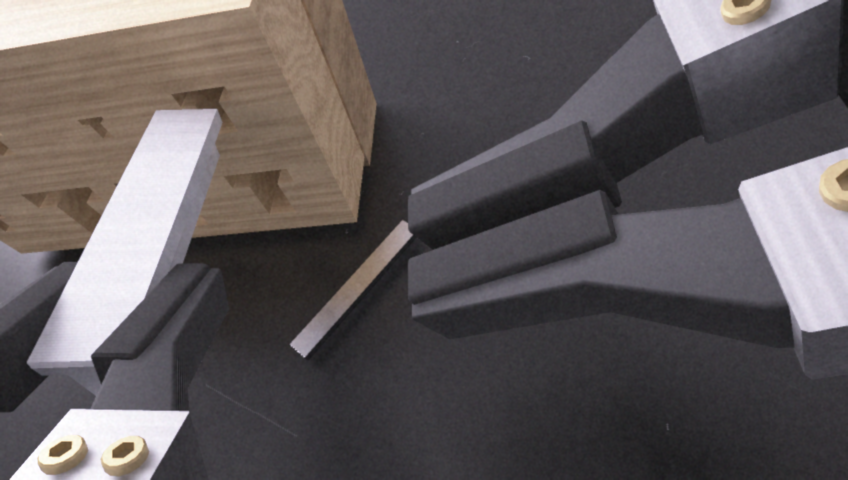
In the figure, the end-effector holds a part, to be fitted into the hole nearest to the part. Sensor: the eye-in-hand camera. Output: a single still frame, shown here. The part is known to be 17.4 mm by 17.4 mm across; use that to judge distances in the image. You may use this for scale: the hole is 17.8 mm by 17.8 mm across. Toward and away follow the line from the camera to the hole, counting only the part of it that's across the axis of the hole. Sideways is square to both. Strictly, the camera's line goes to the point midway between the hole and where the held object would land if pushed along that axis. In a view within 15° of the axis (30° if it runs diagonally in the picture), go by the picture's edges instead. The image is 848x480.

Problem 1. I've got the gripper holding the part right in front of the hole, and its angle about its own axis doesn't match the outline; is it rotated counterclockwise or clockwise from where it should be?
It's rotated 10° clockwise from where it should be.

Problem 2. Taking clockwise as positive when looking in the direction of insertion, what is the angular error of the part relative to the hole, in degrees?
10°

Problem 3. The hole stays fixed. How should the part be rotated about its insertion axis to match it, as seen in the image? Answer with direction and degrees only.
counterclockwise 10 degrees

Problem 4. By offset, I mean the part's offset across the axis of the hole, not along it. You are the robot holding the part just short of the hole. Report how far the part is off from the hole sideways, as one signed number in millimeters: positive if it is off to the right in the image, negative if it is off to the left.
-2 mm

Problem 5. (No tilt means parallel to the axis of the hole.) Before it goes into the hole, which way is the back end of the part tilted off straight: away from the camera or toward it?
The back end is tilted 6° toward the camera.

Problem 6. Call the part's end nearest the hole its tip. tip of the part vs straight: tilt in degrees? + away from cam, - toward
+6°

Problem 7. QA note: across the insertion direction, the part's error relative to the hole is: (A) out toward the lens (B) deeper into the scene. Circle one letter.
A
